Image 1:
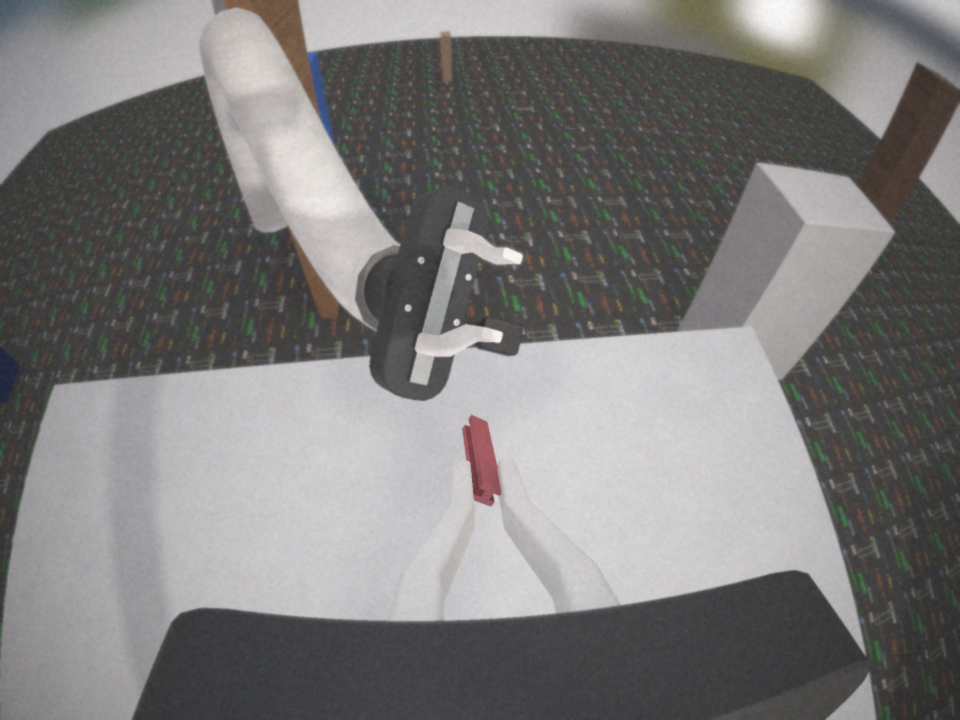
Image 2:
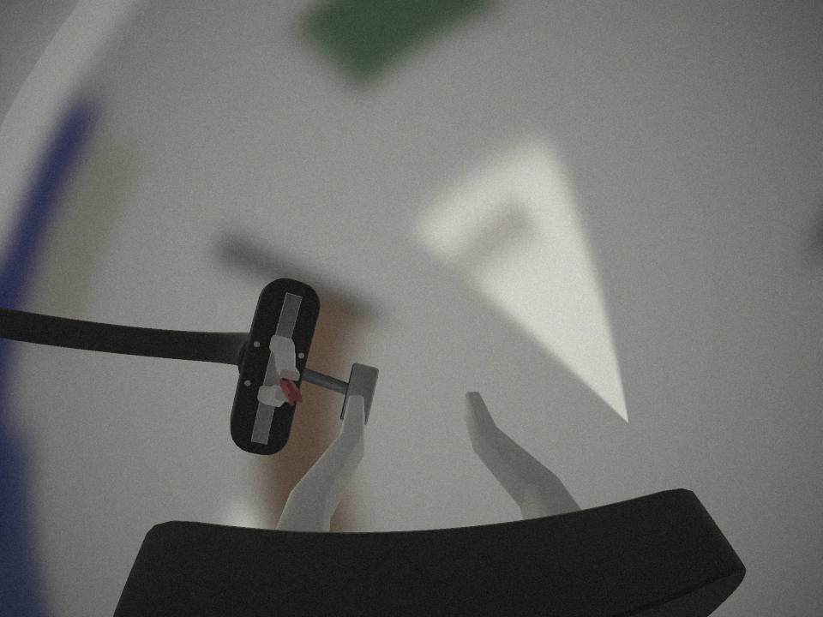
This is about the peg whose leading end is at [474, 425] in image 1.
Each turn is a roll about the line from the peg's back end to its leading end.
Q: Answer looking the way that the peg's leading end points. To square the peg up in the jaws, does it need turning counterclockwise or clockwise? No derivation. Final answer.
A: Counterclockwise

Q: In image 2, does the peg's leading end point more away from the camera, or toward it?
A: Toward

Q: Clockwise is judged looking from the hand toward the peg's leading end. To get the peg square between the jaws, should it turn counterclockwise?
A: Yes

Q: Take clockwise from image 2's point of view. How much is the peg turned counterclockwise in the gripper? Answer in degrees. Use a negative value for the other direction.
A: 29

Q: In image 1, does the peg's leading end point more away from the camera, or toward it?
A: Away
